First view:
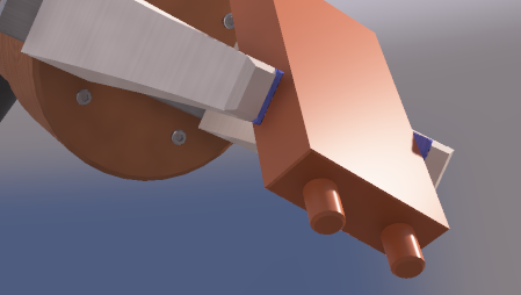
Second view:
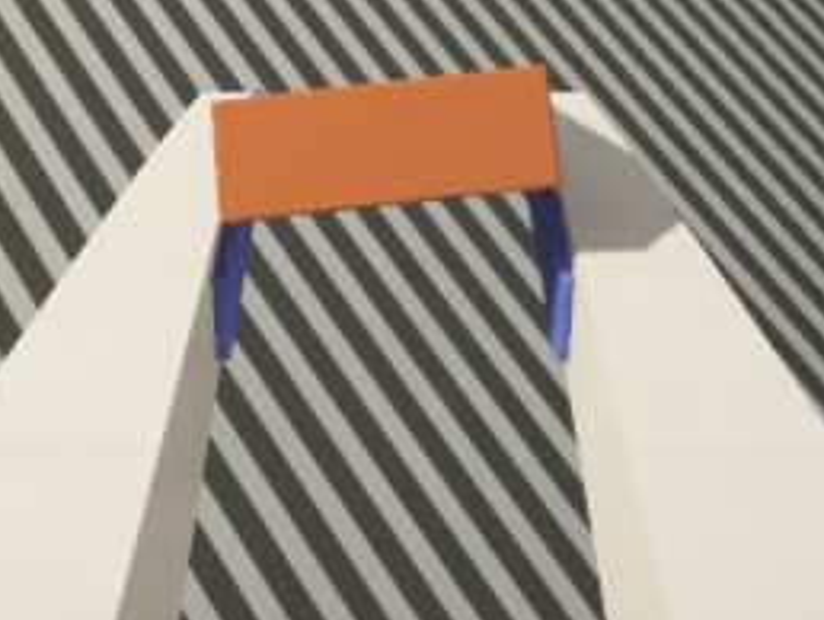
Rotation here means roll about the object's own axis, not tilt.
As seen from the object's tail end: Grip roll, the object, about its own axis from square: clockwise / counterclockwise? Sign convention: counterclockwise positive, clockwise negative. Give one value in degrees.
6
